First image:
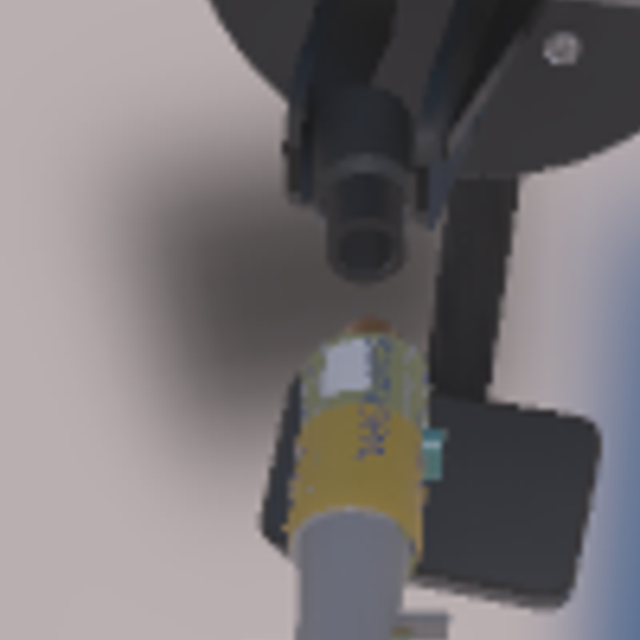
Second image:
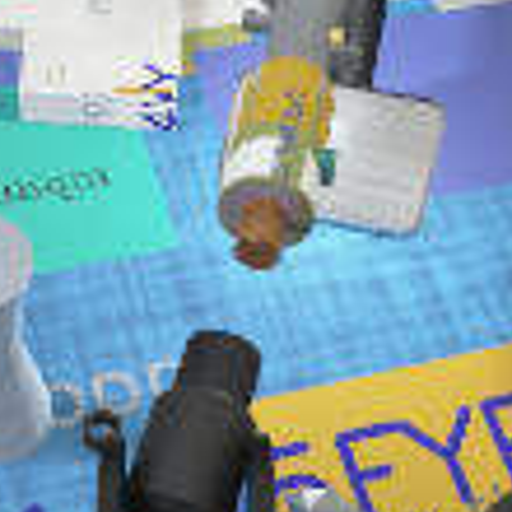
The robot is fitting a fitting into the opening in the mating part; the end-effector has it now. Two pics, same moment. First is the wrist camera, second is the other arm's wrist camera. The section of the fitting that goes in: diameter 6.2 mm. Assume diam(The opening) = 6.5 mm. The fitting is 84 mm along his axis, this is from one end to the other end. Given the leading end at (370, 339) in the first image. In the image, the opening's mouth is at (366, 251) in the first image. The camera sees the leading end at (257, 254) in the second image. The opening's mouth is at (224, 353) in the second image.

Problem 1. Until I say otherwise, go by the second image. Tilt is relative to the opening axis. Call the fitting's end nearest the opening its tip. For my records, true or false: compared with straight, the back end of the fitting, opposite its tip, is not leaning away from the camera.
False
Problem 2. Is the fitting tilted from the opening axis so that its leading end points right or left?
right
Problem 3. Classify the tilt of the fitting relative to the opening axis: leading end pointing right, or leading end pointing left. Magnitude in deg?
4° right
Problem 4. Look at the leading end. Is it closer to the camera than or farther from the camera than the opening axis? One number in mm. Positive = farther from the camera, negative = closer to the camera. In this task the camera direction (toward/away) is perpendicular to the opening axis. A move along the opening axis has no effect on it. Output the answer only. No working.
2.3
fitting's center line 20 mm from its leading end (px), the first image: (359, 469)
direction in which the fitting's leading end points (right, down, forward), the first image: [0.07, -0.77, 0.63]
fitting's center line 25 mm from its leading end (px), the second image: (284, 122)
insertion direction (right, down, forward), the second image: [-0.26, 0.81, -0.52]
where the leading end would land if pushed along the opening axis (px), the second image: (224, 364)
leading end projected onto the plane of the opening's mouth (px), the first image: (366, 234)
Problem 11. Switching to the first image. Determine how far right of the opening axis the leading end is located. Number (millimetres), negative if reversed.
0.1
